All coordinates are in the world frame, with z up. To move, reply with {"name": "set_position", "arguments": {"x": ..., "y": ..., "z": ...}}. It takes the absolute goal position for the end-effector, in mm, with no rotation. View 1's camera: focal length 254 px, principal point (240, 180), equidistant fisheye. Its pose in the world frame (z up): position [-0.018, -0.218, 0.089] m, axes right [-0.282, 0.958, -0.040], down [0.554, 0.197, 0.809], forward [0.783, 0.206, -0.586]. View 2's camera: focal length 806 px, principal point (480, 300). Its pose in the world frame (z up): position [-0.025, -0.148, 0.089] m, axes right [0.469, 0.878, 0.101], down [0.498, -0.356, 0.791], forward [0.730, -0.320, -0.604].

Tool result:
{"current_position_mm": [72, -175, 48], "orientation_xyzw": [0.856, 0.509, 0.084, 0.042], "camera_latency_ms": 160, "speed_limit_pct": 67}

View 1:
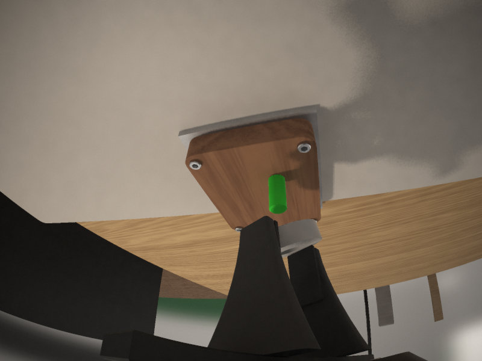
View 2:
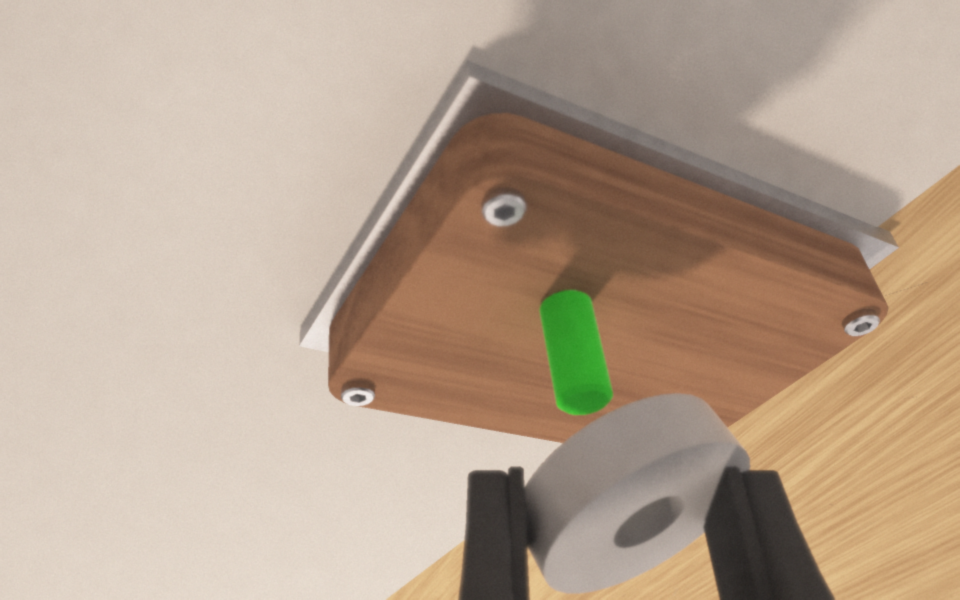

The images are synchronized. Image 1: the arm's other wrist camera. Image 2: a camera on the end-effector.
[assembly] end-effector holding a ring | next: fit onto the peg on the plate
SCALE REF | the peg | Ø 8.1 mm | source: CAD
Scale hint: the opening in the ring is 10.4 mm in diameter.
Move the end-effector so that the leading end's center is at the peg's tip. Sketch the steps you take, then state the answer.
Now at [72, -175, 48]
Move by [0, -2, -11]
x: 72 + 0 = 72
y: -175 - 2 = -177
z: 48 - 11 = 37
Answer: {"name": "set_position", "arguments": {"x": 72, "y": -177, "z": 37}}
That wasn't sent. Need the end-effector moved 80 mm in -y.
{"name": "set_position", "arguments": {"x": 72, "y": -255, "z": 48}}
